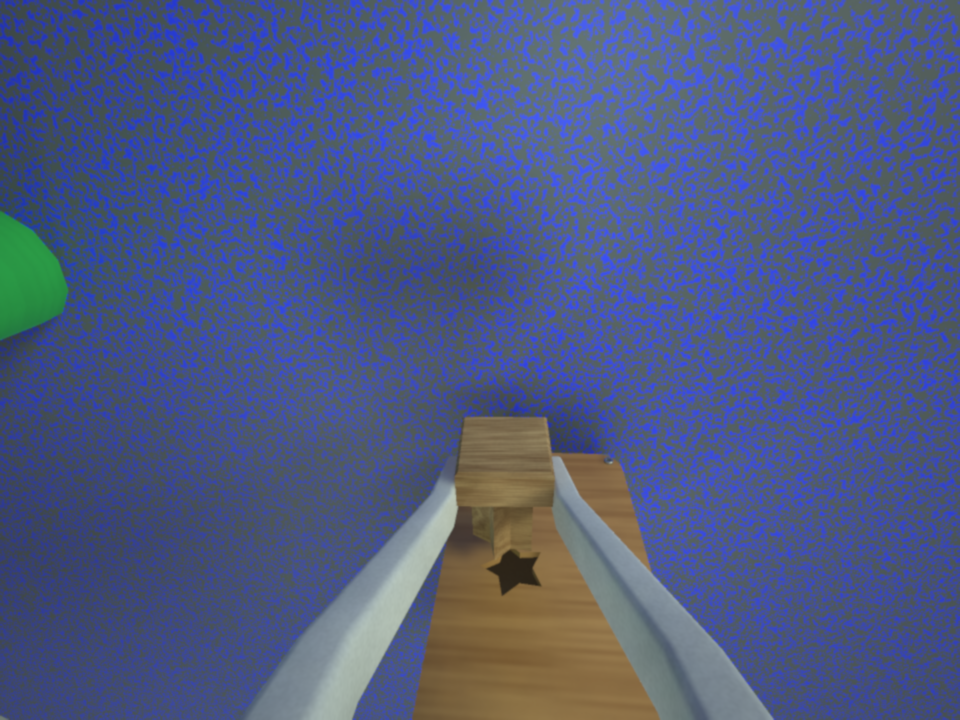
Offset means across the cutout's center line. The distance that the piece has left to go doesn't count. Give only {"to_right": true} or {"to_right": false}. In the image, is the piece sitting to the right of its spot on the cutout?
{"to_right": false}

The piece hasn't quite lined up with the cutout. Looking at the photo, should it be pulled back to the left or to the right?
It should be pulled back to the right.

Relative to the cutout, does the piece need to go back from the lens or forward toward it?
Forward toward the lens, 5.7 mm.

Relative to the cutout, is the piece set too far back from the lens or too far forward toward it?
Too far back from the lens, 5.7 mm.

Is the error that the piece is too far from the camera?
Yes

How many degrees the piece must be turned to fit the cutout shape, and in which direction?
3° clockwise

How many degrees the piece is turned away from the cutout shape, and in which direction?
3° counterclockwise

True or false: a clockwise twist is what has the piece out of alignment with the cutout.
False
